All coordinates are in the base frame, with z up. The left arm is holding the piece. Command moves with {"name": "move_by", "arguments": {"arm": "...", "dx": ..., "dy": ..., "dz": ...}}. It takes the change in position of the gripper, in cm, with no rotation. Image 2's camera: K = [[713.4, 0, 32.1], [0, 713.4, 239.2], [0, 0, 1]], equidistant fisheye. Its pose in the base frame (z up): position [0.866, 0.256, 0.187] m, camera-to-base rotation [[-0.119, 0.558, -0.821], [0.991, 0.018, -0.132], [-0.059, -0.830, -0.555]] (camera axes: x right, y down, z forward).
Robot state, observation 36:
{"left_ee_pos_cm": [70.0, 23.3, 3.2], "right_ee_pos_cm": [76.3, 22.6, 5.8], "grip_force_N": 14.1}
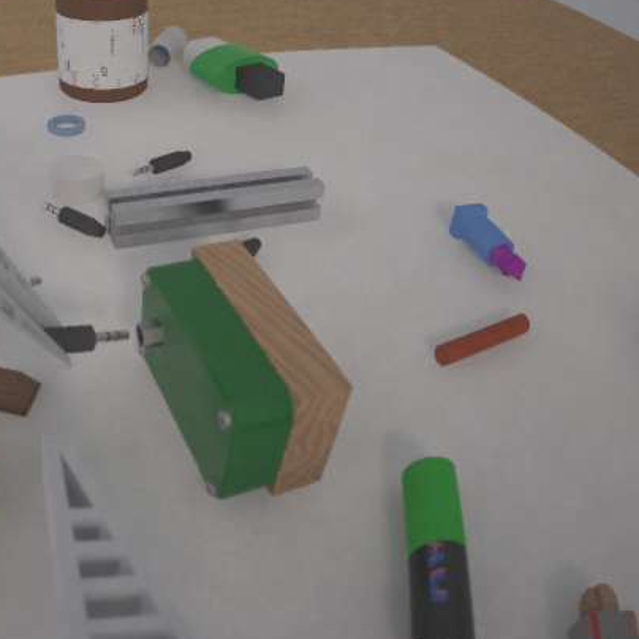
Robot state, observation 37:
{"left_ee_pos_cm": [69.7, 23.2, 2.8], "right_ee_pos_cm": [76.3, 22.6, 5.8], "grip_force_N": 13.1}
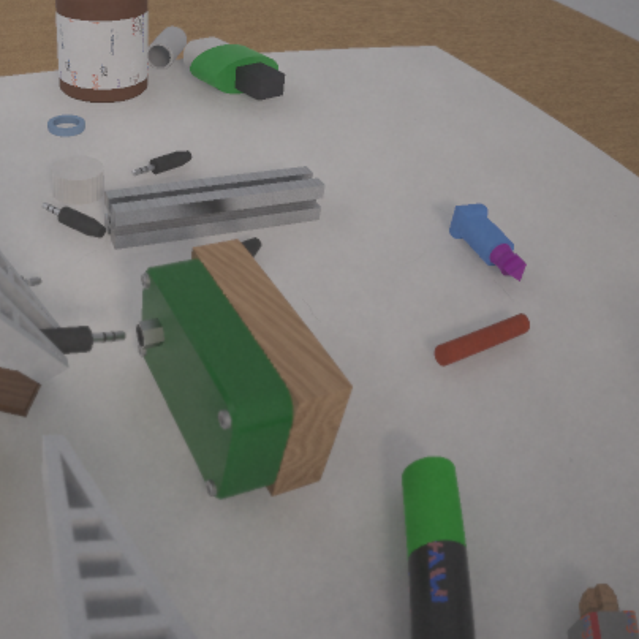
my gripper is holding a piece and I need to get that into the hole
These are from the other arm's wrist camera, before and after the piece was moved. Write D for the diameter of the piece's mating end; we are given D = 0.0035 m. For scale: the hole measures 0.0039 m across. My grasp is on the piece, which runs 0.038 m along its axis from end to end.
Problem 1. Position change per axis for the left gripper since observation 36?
[-0.3, -0.1, -0.4]

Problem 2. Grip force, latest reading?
13.1 N
